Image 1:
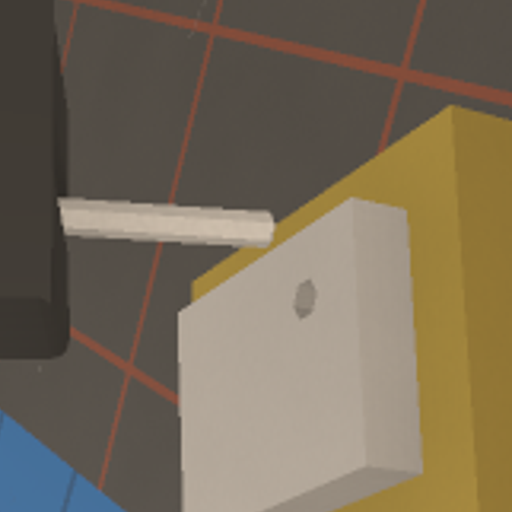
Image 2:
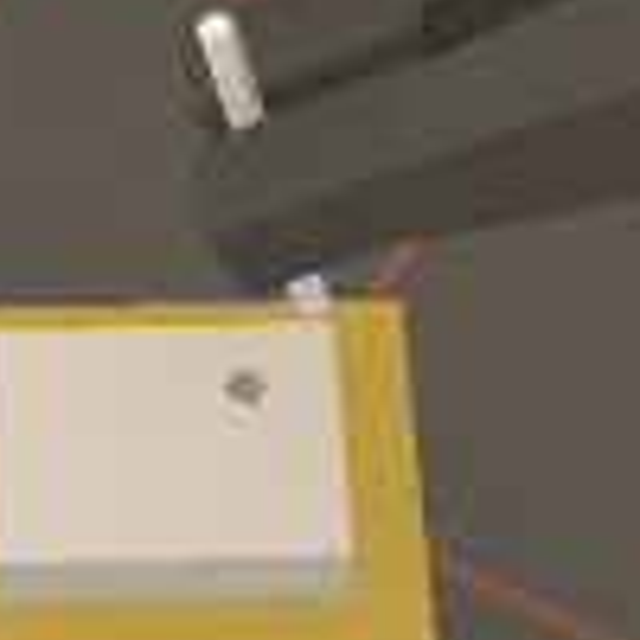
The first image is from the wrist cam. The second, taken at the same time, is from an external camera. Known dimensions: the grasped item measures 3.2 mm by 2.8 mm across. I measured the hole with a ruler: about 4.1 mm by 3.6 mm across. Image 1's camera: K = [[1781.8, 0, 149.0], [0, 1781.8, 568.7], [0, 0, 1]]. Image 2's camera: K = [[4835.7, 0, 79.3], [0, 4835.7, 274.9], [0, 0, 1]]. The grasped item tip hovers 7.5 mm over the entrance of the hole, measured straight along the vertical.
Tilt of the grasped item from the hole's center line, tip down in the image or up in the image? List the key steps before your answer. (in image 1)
Tip at [270, 230]
10 mm back along its center line: [164, 223]
If it were straight, that would be at [174, 210]
The difference has a component of 14.4 px down in the image
At about 11.46 px/mm, that's 14.4 / 11.46 = 1.3 mm
Its rear end leans asin(1.3 / 10) = 7° that way, so its tip points up in the image
Answer: Up
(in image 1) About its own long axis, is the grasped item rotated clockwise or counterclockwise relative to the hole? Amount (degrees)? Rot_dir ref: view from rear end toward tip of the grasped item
Unclear from this view: somewhere between 13° clockwise and 28° counterclockwise. I'd look again from closer, or from another side.
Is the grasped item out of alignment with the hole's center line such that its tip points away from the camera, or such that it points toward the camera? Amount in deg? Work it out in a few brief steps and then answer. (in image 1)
If it were straight, the grasped item would be seen about 60° from end-on
It's seen about 72° from end-on
Its rear end leans 72 - 60 = 12° away from the camera, so its tip points toward the camera
Answer: Toward, 12°
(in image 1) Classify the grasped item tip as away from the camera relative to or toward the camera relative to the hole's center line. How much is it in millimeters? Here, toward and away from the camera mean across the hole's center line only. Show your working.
Image 1: tip at [270, 230], hole at [305, 299]
Image 2: tip at [312, 305], hole at [246, 386]
Let g be the gap along the axis, d the offset away from image 1's camera, and s the offset downward in image 1
s ≈ -5.6 mm
In image 1 it looks 4.3 mm out along the axis: 0.85 g + 0.53 d + 0.01 s = 4.3
In image 2 it looks 5.4 mm across the axis (right is positive): -0.94 d - 0.34 s = 5.4
Solving: g = 7.4 mm, d = -3.7 mm
Answer: Toward, 3.7 mm
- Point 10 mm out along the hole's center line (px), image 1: [214, 282]
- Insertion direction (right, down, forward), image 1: [0.88, 0.09, 0.47]
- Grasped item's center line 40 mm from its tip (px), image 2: [217, 33]
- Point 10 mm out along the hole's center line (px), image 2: [251, 319]
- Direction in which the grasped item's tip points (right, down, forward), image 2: [0.23, 0.57, 0.79]
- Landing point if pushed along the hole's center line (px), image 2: [308, 355]
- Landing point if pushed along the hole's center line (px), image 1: [338, 244]
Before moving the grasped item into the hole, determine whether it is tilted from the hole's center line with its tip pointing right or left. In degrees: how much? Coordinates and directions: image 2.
Right, 14°
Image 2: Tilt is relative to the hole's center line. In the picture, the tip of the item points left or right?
right
